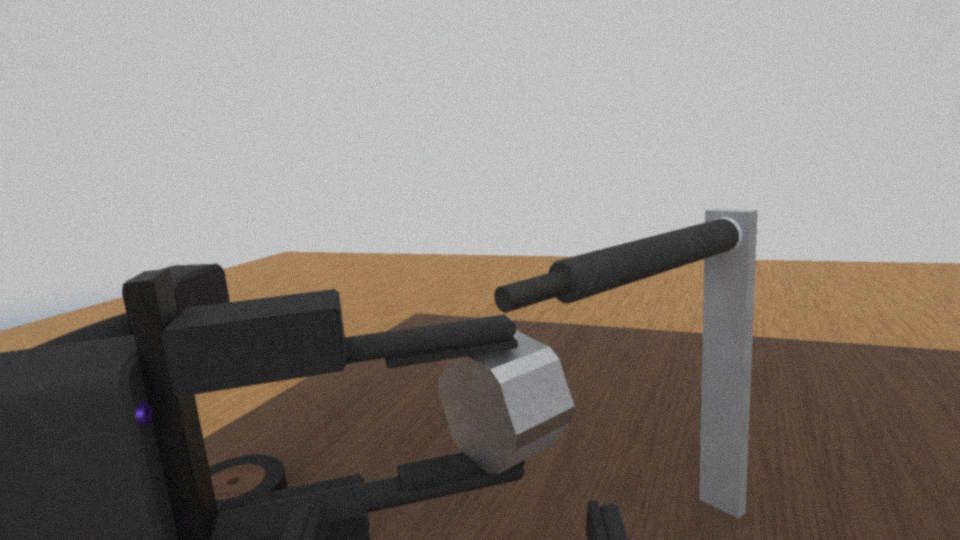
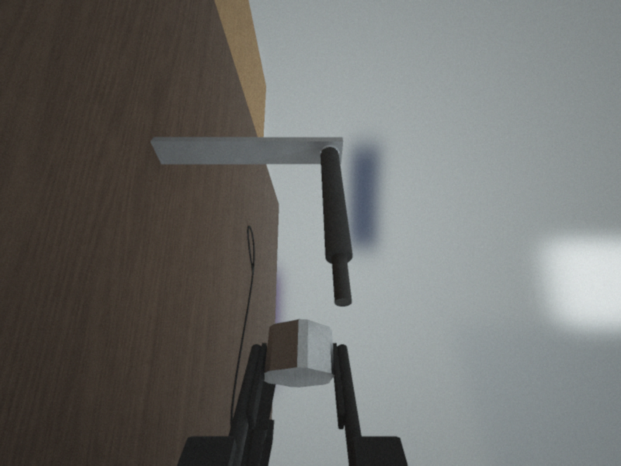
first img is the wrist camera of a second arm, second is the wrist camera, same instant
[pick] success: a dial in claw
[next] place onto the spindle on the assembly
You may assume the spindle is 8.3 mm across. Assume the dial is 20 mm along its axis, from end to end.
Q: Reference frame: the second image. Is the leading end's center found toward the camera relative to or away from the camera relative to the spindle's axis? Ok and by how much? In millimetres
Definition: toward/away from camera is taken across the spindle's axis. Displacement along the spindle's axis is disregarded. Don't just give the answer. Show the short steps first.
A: The second image: leading end at (299, 333), spindle at (343, 302)
The first image: leading end at (531, 387), spindle at (502, 299)
Let g be the gap along the axis, d the offset away from the second image's camera, and s the offset to the right in the second image
s ≈ -21.4 mm
In the second image it looks 13.3 mm out along the axis: 0.89 g + 0.46 d + 0.04 s = 13.3
In the first image it looks -0.8 mm out along the axis: 0.79 g - 0.58 d - 0.19 s = -0.8
Solving: g = 6.8 mm, d = 17.6 mm
Final answer: 17.6 mm away
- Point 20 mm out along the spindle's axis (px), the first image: (449, 315)
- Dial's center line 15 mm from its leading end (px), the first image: (490, 404)
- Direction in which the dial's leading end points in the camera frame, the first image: [0.78, -0.19, 0.59]
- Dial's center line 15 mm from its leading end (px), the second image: (298, 365)
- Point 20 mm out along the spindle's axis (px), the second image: (347, 346)
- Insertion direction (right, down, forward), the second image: [0.00, -0.74, 0.68]
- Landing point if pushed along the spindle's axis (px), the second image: (300, 319)
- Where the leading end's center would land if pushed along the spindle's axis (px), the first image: (548, 379)
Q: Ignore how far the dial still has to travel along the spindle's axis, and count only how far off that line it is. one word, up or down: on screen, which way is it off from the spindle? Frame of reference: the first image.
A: down
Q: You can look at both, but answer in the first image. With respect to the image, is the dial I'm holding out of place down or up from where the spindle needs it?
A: down
